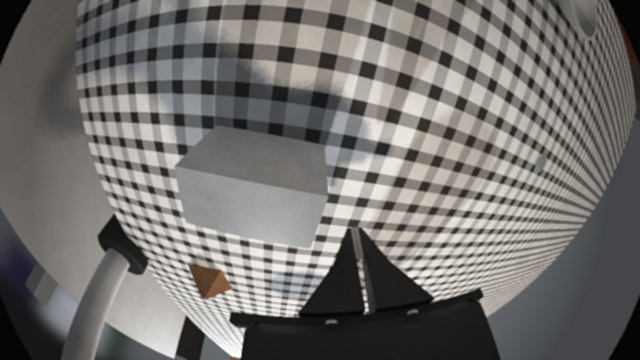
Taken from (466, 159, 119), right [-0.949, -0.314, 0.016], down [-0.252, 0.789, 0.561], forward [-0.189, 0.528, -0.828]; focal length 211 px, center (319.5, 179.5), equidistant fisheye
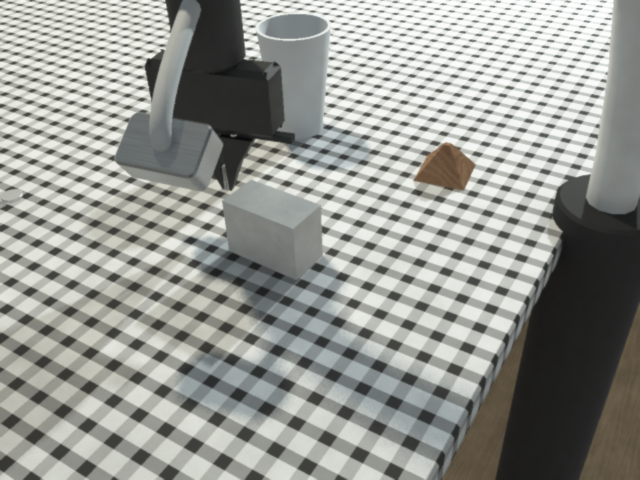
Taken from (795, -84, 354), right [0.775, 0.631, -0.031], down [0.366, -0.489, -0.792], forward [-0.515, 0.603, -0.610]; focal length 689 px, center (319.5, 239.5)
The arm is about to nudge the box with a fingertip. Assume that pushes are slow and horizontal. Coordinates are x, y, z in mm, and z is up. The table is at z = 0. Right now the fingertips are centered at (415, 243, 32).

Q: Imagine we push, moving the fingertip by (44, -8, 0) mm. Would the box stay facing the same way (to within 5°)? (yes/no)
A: yes

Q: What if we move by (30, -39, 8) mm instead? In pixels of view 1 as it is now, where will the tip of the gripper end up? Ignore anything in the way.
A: (330, 173)

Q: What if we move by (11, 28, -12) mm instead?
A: (322, 240)

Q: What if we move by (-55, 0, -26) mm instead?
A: (410, 217)

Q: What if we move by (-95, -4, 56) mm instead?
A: (485, 300)

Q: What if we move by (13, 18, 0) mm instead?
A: (323, 243)

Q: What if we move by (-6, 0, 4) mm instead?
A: (364, 236)

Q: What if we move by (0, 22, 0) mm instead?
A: (340, 250)
